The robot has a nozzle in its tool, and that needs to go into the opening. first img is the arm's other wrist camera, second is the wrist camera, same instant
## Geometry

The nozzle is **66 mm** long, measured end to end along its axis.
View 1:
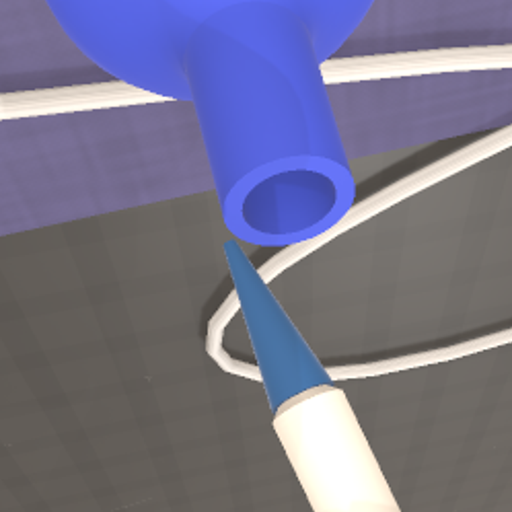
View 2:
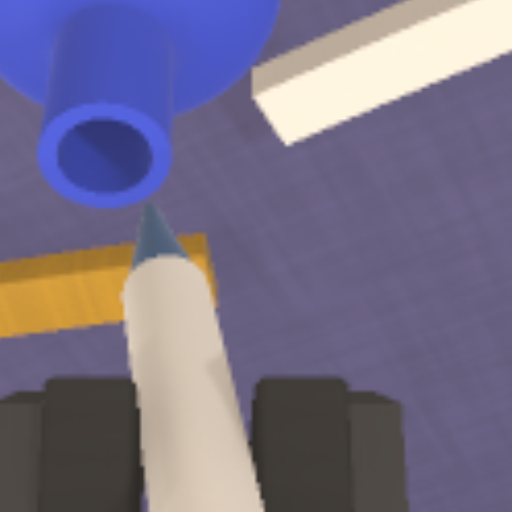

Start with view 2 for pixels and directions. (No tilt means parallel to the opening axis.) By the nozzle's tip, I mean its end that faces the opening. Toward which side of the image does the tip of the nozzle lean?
Left
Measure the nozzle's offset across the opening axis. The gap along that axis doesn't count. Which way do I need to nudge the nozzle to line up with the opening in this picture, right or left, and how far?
Left, 5 mm
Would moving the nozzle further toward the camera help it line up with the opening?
Yes
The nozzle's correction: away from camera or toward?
Toward the camera.
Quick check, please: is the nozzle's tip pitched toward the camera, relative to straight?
No
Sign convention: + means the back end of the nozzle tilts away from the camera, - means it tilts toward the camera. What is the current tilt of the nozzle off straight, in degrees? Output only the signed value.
-16.7
